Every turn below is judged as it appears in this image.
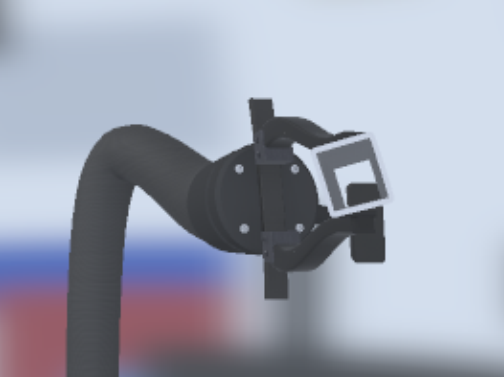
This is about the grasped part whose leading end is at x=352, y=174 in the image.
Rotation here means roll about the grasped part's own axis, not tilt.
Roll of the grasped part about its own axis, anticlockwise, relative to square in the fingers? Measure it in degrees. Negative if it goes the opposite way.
13
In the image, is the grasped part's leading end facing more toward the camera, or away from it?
toward
